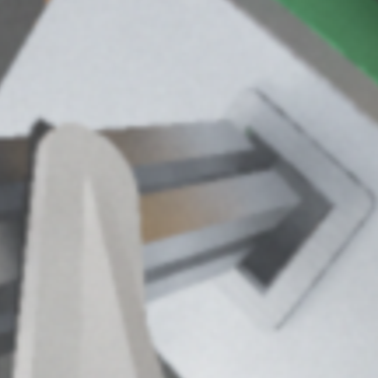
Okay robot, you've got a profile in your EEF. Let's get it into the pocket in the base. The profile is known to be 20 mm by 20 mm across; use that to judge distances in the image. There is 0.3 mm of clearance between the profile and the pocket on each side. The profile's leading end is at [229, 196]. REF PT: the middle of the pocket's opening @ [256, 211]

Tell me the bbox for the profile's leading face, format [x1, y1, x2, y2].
[162, 118, 301, 272]
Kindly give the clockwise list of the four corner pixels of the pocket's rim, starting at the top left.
[249, 132], [328, 205], [263, 289], [189, 215]
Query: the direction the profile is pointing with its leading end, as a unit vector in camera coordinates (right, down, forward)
[0.51, -0.03, 0.86]
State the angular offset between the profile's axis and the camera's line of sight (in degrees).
27 deg
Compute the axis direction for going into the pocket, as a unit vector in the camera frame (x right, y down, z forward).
[0.56, 0.02, 0.83]
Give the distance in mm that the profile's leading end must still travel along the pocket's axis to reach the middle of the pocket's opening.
3 mm
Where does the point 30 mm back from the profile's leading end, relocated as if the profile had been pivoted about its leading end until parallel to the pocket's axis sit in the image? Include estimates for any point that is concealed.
[134, 206]
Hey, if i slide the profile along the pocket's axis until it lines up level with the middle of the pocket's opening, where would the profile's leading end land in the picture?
[237, 195]
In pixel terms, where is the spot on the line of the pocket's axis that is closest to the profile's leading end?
[248, 212]
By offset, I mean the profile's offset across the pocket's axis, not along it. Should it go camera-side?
Yes.
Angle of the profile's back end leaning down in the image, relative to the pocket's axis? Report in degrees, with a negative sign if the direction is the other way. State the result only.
3
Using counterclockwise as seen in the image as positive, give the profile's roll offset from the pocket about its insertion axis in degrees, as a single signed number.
-7
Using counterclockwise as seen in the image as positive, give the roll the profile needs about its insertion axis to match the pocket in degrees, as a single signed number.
7
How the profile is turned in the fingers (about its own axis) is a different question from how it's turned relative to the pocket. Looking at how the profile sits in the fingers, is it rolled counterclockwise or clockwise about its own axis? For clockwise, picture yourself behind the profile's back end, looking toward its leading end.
counterclockwise
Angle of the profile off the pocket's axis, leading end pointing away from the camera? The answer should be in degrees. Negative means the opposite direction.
3
